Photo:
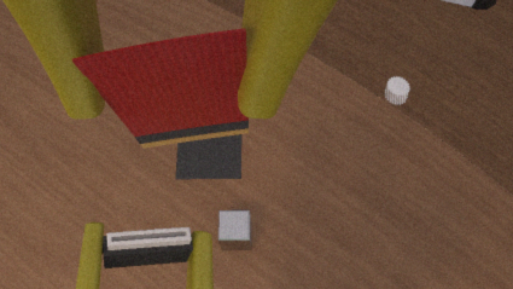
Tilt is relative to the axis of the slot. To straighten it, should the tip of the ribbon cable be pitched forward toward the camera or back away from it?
The tip should be pitched forward toward the camera.
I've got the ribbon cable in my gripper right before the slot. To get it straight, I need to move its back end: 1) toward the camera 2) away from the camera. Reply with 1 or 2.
2
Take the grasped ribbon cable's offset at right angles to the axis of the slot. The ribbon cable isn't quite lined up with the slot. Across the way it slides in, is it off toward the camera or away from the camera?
away
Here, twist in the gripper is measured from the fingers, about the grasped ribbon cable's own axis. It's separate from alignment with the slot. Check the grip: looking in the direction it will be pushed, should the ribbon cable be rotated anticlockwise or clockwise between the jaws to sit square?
It should be rotated clockwise between the jaws.
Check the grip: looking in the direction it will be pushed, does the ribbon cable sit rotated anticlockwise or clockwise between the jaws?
It sits rotated anticlockwise between the jaws.
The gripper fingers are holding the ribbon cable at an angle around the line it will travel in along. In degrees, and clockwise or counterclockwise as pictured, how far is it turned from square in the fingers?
7 degrees, counterclockwise
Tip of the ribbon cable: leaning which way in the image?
Right
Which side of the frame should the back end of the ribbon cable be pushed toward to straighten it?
Right
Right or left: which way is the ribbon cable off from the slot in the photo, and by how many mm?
Right, 5 mm
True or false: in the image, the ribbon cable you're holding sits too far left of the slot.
False
